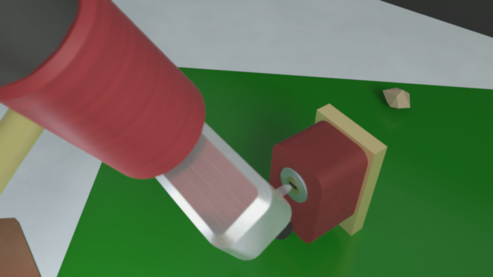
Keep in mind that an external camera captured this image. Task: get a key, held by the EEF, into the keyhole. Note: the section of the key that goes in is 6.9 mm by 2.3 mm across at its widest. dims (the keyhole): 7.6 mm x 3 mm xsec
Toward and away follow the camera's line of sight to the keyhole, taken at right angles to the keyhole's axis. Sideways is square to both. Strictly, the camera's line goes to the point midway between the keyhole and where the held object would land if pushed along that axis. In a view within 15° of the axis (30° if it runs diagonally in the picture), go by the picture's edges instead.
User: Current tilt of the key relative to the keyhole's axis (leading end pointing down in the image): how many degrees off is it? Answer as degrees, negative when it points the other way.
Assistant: 0

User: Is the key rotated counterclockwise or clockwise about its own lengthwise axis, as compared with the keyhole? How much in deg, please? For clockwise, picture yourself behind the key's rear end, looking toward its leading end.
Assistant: Hard to tell from this view: somewhere between 25 degrees clockwise and 20 degrees counterclockwise. A closer look or another angle would help.
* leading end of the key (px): [290, 187]
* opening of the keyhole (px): [293, 185]
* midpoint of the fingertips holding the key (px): [261, 207]
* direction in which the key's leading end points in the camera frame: [0.79, -0.40, 0.46]
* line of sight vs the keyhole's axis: 61 degrees
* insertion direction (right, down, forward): [0.79, -0.40, 0.46]
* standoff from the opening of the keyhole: 2.2 mm
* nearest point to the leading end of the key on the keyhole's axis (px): [290, 186]
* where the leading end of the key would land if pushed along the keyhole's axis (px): [293, 185]
